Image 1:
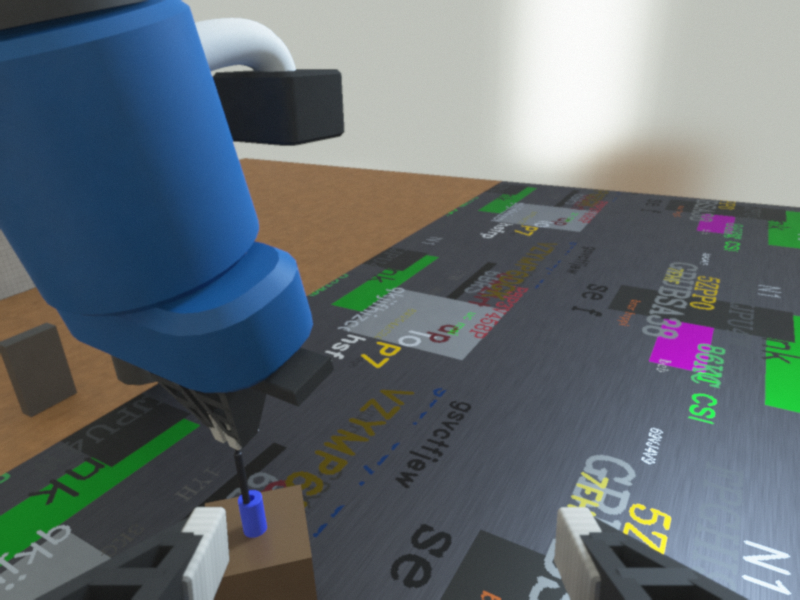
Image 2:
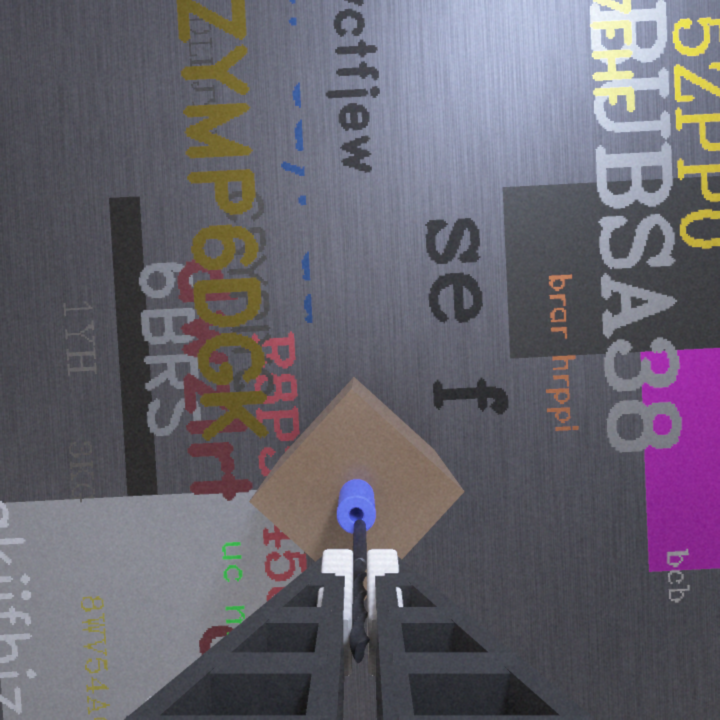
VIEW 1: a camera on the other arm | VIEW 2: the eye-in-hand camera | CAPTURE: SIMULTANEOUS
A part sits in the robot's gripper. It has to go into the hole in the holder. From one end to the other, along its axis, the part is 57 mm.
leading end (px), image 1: [246, 502]
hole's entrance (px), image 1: [249, 498]
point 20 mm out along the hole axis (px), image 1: [242, 460]
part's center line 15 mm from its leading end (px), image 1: [241, 473]
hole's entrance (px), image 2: [356, 515]
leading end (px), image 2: [359, 525]
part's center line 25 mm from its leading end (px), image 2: [359, 564]
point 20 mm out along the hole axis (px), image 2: [355, 544]
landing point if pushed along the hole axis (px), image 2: [359, 524]
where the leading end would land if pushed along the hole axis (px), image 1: [246, 502]
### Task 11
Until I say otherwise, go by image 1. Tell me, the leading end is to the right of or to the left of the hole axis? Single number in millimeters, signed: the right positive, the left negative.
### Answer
-1.4
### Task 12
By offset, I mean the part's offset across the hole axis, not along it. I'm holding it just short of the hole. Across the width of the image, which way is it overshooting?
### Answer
To the left.
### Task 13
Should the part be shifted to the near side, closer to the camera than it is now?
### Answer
No
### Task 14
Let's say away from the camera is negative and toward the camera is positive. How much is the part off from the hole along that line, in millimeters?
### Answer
+2.2 mm
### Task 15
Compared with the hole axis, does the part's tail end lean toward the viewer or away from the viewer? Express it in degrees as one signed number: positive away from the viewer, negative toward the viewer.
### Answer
0
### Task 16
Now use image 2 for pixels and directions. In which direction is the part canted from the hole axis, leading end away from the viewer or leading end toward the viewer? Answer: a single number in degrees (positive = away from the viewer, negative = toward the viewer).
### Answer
0
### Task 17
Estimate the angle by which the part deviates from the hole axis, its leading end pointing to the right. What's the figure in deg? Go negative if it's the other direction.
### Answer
0
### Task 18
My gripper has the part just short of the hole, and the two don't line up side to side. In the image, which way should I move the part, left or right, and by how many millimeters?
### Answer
Left, 0.9 mm
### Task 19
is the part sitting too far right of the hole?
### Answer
yes
